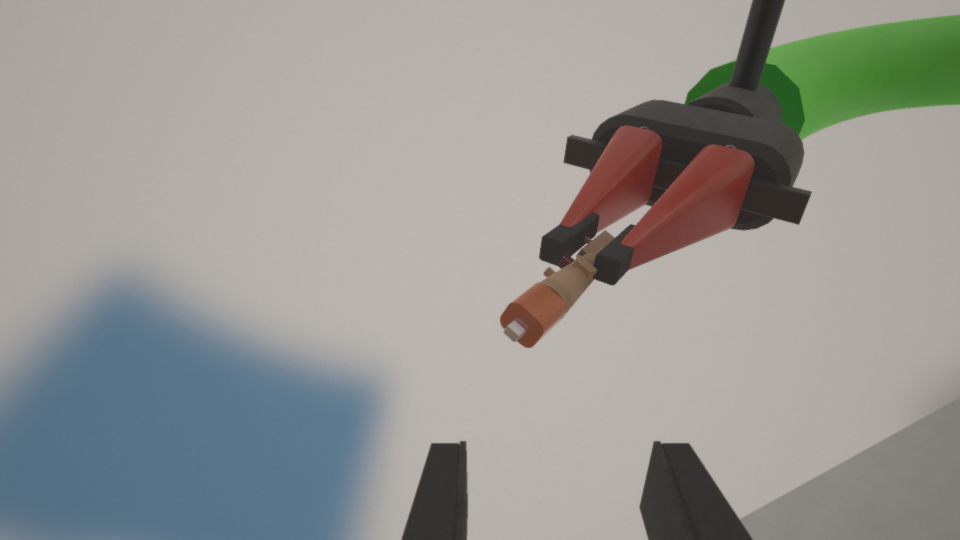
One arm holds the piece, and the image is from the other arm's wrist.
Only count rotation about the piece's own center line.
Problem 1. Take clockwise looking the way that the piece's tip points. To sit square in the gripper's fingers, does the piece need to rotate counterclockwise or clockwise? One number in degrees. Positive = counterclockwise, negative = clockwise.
-24

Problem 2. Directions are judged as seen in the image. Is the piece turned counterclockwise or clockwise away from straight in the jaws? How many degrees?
Clockwise, 24 deg

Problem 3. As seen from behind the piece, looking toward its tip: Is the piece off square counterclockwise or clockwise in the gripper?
Counterclockwise
